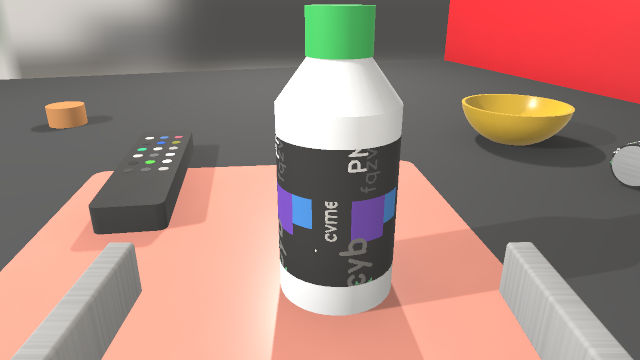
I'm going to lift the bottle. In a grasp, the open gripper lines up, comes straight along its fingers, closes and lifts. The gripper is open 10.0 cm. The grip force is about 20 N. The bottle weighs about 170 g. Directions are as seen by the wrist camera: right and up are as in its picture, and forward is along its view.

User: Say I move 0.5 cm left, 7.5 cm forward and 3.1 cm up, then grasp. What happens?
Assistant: It's held firmly, and lifts cleanly.

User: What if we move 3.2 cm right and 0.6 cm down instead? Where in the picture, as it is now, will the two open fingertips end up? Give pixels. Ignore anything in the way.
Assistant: [253, 288] and [617, 287]

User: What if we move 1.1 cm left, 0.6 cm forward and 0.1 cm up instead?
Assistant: [107, 260] and [453, 259]

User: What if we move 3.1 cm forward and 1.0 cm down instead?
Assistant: [174, 279] and [466, 279]

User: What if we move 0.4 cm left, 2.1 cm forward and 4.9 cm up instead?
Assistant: [151, 102] and [463, 102]
